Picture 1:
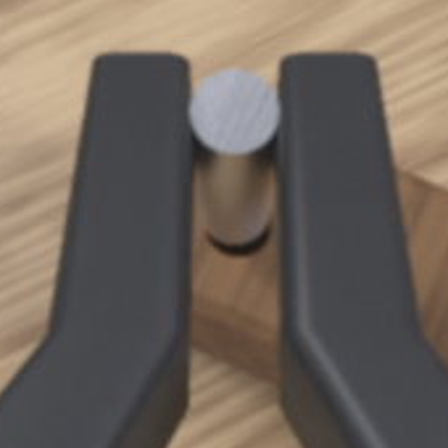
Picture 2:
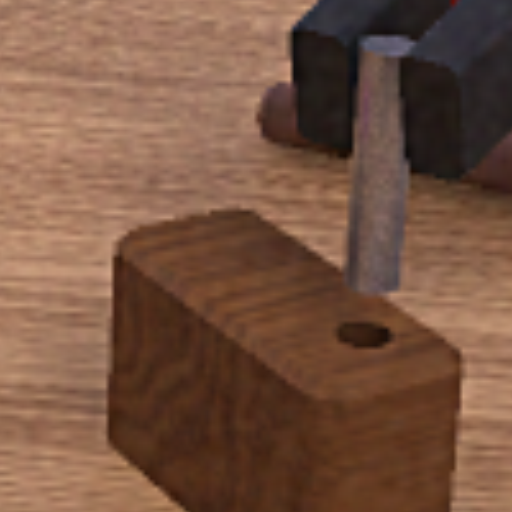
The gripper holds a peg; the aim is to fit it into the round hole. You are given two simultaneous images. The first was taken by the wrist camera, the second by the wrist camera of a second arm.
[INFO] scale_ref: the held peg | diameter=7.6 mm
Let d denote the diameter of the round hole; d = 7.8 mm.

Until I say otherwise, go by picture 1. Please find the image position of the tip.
(234, 209)
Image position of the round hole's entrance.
(238, 224)
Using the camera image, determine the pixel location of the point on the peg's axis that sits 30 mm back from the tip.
(234, 121)
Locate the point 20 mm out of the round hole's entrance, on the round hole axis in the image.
(239, 174)
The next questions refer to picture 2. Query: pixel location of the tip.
(372, 282)
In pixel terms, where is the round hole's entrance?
(363, 334)
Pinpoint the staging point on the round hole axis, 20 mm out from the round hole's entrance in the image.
(374, 194)
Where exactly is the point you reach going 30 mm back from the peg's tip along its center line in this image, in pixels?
(388, 66)
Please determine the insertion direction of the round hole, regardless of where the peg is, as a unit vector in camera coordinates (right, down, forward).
[-0.07, 0.96, 0.26]
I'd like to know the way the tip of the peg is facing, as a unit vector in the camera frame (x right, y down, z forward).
[-0.07, 0.96, 0.26]
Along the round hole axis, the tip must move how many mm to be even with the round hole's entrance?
7.6 mm
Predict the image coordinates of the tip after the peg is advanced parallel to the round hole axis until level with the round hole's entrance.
(368, 334)
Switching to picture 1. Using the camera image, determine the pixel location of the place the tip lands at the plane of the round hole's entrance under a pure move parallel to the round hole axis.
(234, 226)
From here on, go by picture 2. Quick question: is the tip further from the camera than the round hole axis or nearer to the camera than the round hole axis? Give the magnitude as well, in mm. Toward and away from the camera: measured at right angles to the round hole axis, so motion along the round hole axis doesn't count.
further, 0.1 mm
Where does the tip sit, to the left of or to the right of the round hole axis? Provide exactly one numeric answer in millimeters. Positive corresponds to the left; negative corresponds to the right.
-0.6
